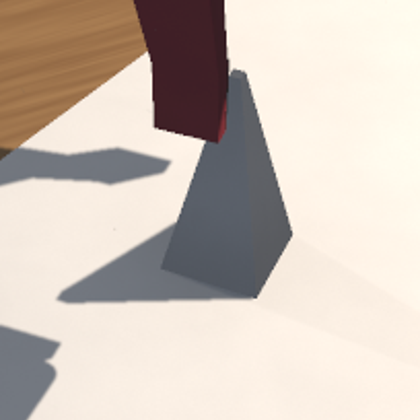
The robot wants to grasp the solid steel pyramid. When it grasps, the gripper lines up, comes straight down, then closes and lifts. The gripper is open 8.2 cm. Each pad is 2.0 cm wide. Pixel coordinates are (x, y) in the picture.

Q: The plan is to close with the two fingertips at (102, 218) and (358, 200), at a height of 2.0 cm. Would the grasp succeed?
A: Yes.
